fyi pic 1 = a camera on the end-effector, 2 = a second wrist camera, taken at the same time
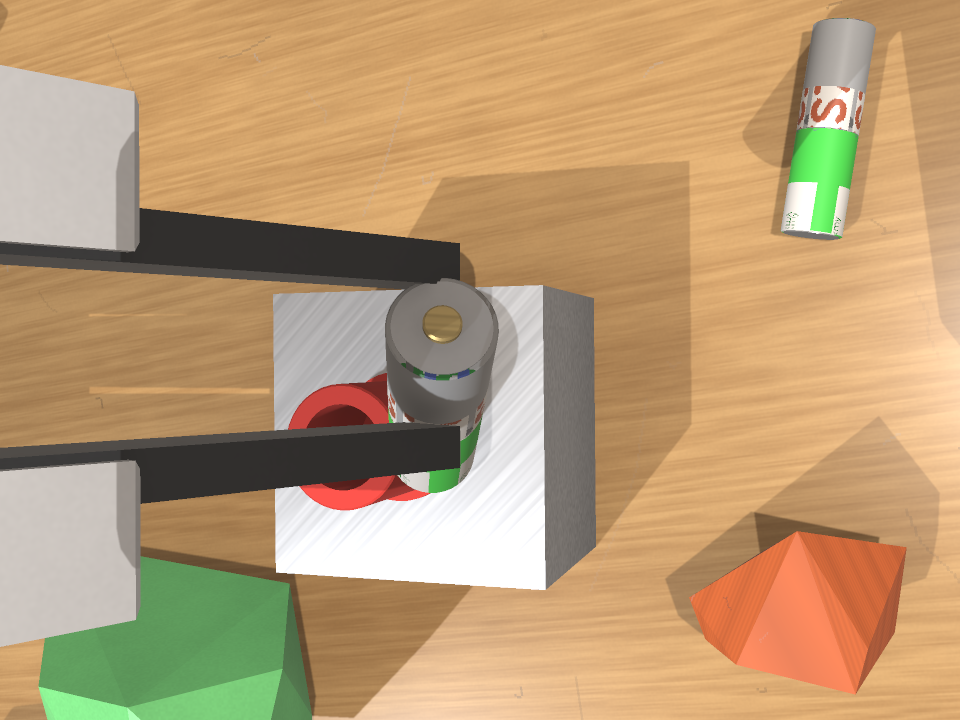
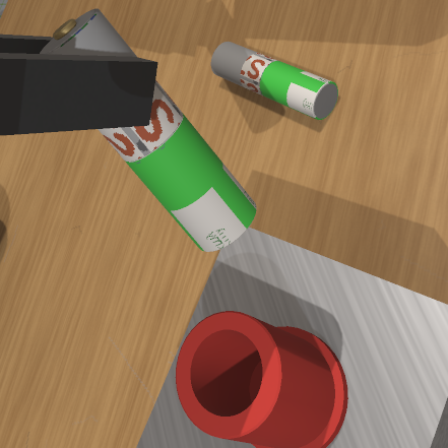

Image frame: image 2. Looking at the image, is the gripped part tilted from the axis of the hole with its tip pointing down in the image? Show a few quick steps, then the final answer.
Tip at (227, 225)
50 mm back along its center line: (66, 32)
If it were straight, that would be at (67, 129)
The difference has a component of 109.6 px up in the image
At about 5.94 px/mm, that's 109.6 / 5.94 = 18.5 mm
Its rear end leans asin(18.5 / 50) = 22° that way, so its tip points down in the image
=> yes
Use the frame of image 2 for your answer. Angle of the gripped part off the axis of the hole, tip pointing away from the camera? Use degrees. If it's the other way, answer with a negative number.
-25
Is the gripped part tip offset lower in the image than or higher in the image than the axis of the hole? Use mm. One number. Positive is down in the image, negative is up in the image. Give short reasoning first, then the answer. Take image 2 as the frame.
Tip at (227, 225), hole at (225, 372)
Gap along the axis ≈ 18.9 mm
Pushed straight in, it lands at (269, 251)
Its miss has a component of 128.5 px up in the image
Scale that way ≈ 4.84 px/mm
Offset = 128.5 / 4.84 = 26.5 mm
=> -26.5
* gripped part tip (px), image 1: (432, 453)
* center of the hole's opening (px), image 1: (341, 447)
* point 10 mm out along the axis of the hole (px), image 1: (317, 451)
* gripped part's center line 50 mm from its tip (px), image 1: (442, 326)
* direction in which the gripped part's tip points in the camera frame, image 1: [-0.07, 0.40, 0.91]
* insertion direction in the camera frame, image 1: [0.31, -0.01, 0.95]
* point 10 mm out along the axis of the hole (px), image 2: (201, 364)
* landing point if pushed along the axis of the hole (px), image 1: (468, 443)
